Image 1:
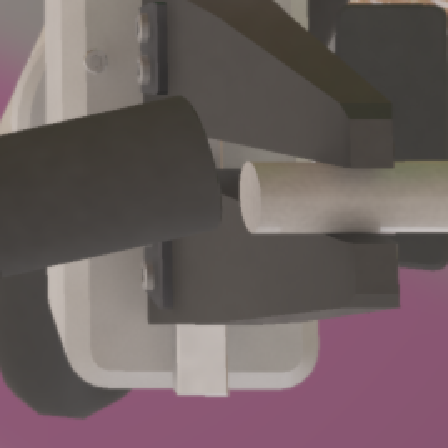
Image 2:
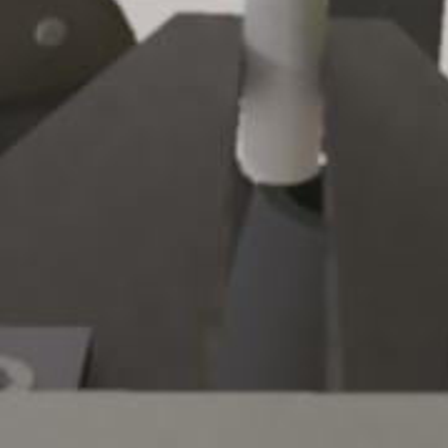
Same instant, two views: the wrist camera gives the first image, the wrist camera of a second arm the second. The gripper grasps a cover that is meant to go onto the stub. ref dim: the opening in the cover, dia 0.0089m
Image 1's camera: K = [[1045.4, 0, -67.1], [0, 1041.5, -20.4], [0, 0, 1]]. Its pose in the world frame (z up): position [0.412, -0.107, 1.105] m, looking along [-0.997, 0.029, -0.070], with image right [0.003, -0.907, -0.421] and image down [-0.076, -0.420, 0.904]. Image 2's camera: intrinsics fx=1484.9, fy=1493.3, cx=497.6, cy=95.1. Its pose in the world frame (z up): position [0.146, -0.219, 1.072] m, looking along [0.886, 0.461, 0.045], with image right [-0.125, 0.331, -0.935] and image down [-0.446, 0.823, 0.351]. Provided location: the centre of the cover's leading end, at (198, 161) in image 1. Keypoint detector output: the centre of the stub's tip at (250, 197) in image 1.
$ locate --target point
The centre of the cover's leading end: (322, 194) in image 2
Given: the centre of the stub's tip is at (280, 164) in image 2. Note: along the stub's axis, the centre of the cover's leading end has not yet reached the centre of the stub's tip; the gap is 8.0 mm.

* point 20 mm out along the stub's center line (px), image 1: (81, 197)
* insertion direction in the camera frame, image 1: [1.00, 0.00, 0.00]
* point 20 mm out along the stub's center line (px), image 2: (274, 320)
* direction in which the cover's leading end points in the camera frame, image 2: [0.30, -0.87, -0.39]
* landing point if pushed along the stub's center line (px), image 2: (325, 132)
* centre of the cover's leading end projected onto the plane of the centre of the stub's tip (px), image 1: (269, 160)

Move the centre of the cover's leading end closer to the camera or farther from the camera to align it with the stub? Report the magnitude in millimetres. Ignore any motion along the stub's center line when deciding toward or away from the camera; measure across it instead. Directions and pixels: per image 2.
closer, 7.6 mm

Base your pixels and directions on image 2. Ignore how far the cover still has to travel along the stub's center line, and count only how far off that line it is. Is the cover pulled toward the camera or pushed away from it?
pushed

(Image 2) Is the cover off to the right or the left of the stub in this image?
The right

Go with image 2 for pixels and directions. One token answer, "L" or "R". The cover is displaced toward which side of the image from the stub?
R

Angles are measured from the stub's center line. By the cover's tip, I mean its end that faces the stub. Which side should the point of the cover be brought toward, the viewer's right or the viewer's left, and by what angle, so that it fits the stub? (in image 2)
The viewer's left, 12°

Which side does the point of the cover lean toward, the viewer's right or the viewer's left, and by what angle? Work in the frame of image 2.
The viewer's right, 12°
